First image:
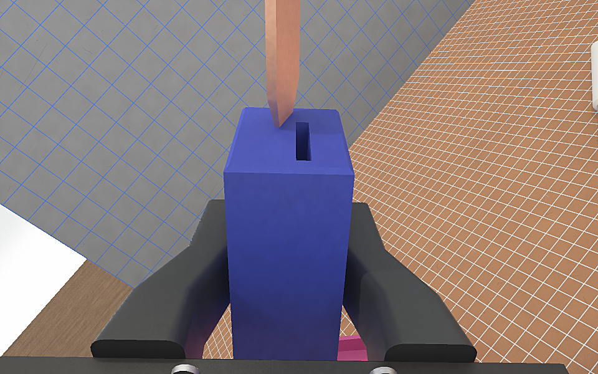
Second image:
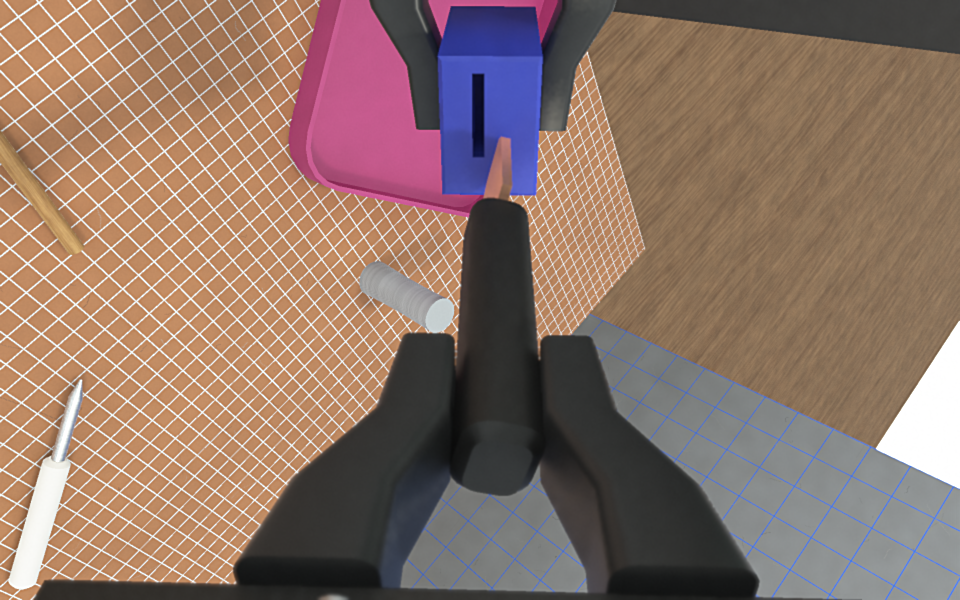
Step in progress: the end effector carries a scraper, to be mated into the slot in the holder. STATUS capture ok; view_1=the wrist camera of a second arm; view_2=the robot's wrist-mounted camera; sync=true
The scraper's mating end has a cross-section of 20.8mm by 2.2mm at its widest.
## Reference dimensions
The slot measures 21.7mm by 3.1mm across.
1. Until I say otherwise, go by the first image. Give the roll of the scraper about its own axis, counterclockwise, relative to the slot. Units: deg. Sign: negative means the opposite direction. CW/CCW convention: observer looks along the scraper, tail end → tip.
-14

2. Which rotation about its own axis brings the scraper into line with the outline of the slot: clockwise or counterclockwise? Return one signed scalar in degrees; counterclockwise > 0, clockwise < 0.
14

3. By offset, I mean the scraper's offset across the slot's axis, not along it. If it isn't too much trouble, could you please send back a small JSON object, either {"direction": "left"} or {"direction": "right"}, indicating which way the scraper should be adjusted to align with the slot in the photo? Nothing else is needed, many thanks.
{"direction": "right"}

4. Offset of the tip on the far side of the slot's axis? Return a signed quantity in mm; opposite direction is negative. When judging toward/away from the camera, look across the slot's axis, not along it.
12

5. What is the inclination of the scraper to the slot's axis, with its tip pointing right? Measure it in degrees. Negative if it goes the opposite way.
1

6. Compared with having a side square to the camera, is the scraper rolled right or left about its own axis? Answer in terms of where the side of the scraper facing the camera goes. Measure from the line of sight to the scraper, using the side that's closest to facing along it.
left

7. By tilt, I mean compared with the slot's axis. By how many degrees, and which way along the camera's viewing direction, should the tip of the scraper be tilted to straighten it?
3° away from the camera

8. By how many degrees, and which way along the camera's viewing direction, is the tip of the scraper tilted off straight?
3° toward the camera

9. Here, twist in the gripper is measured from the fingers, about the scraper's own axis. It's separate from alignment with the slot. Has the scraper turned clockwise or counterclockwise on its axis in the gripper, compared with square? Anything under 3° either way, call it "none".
clockwise
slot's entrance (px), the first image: [302, 139]
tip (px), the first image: [284, 119]
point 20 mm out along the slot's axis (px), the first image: [306, 45]
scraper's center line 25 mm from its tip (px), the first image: [284, 7]
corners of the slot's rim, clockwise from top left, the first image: [295, 122], [308, 122], [311, 160], [296, 160]
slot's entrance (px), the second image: [478, 117]
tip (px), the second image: [494, 161]
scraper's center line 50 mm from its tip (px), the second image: [495, 271]
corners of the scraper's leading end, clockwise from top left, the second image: [499, 138], [503, 139], [491, 182], [486, 181]
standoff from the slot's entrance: 0 mm
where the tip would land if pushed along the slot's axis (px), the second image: [495, 160]
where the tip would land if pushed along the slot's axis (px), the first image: [284, 120]

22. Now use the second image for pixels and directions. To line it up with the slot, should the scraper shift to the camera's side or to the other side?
the camera's side

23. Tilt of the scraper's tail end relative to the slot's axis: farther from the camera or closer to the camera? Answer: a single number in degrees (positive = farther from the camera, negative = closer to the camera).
3

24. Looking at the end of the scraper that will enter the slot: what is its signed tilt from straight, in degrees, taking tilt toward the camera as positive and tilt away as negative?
3°
